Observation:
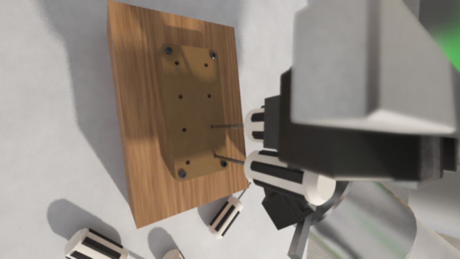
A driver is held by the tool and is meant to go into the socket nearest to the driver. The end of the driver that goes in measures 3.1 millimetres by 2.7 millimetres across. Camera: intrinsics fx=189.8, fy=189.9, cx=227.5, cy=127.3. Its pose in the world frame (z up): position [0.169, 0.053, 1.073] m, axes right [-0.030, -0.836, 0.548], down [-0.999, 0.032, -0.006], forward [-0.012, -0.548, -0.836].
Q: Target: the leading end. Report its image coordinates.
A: (212, 126)
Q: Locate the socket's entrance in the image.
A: (212, 126)
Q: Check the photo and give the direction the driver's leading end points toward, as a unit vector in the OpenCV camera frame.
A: [-0.55, 0.01, 0.84]
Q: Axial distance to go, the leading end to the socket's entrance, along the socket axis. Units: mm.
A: 0.2 mm
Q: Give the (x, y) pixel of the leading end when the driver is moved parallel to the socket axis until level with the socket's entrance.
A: (212, 126)
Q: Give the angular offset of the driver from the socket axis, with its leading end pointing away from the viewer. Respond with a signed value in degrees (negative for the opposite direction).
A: 0.0
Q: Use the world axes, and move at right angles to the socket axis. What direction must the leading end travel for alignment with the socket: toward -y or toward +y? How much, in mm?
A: -y, 0.1 mm
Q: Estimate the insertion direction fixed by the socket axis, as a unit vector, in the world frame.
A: [0.00, 0.00, -1.00]
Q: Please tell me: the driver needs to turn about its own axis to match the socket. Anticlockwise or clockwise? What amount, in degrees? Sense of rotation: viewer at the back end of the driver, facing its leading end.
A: Unclear from this view: somewhere between 30.0° clockwise and 45.0° anticlockwise. I'd look again from closer, or from another side.
